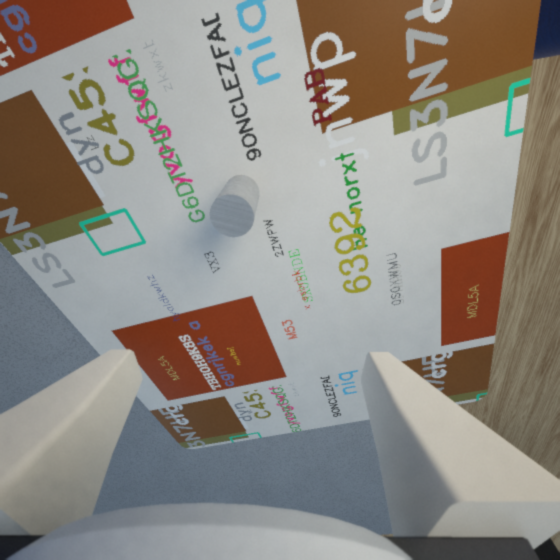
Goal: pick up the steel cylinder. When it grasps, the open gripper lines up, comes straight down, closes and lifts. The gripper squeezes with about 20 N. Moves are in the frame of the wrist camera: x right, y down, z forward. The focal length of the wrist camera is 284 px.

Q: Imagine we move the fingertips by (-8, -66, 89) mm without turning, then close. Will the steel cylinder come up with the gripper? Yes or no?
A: No

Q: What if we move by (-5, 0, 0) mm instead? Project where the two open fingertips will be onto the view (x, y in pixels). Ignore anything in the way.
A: (126, 364) and (352, 366)

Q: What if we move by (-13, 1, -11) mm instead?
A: (85, 377) and (335, 379)

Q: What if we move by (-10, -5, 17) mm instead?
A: (133, 341) and (330, 343)

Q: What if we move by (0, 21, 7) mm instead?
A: (146, 410) and (358, 411)
